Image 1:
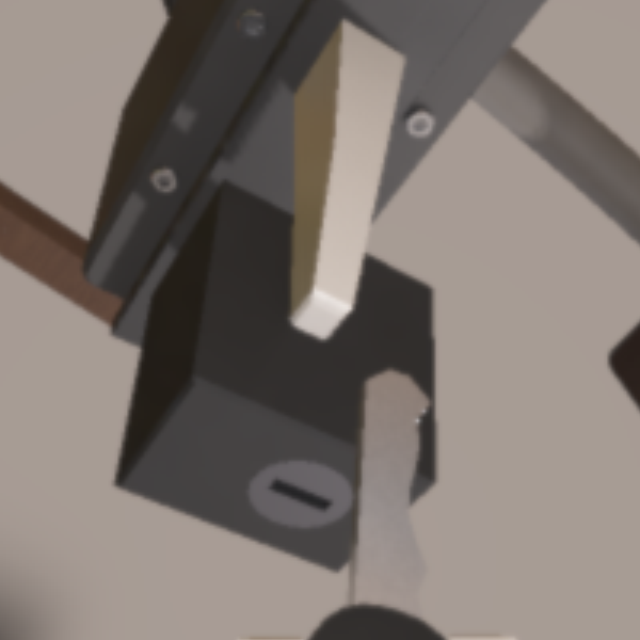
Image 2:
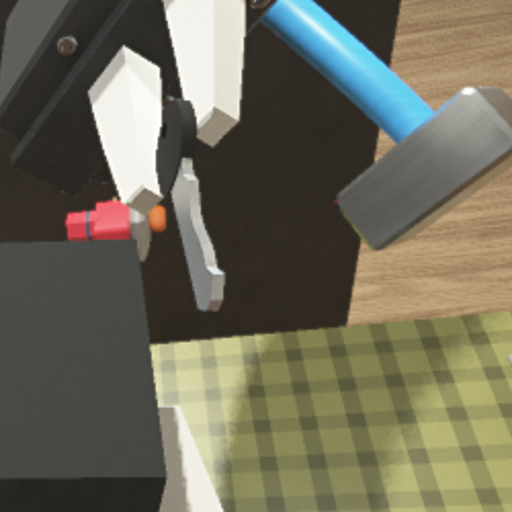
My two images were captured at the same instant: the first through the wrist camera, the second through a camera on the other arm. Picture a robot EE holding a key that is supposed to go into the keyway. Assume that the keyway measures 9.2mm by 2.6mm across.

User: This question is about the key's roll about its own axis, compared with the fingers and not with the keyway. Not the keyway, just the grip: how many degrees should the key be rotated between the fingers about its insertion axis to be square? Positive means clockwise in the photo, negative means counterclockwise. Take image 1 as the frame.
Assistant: -26°
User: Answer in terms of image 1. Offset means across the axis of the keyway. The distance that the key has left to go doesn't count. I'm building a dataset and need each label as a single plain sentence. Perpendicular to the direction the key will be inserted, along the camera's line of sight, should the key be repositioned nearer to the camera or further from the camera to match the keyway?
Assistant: It should be repositioned further from the camera.
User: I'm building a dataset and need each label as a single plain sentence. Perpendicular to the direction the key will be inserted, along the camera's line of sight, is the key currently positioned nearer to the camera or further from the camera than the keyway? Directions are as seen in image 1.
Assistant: It is positioned nearer to the camera.
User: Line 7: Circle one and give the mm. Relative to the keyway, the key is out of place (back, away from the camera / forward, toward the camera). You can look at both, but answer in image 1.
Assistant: Forward, toward the camera, 23 mm
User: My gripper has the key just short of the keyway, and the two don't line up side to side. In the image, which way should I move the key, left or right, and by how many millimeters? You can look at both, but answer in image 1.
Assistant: Left, 12 mm
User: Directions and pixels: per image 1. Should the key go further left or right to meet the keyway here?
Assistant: left
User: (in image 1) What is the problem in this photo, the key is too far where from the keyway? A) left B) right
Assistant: B
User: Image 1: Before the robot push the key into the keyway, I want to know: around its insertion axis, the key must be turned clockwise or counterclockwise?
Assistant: Clockwise
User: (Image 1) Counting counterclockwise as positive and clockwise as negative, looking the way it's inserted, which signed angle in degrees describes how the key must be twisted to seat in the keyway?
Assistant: -8°
